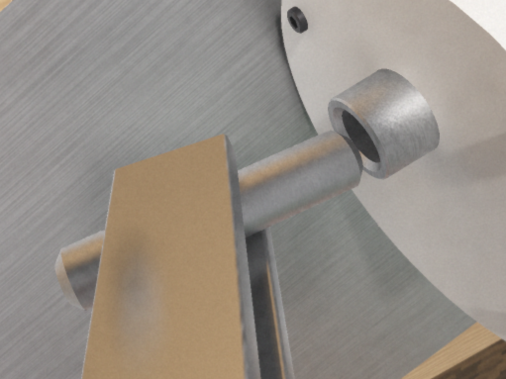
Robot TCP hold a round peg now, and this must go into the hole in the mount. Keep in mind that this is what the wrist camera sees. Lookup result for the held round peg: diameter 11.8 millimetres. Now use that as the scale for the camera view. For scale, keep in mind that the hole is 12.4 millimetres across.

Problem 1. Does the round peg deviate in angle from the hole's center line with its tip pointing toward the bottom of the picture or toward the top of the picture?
Down

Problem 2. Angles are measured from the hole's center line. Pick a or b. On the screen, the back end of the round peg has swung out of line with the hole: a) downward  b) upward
b

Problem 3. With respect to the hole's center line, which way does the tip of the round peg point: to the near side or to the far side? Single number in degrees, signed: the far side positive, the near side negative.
6.6

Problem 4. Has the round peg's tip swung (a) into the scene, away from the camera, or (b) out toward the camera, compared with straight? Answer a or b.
a

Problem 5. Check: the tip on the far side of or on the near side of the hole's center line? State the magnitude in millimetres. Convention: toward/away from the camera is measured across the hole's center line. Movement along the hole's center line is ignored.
Near side, 4.5 mm
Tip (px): (350, 154)
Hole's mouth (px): (355, 139)
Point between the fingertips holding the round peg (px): (195, 198)
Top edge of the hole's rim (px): (338, 113)
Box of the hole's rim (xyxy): [336, 113, 376, 166]
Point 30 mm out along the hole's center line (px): (227, 217)
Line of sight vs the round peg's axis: 65.9 degrees
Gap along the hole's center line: 4.0 mm
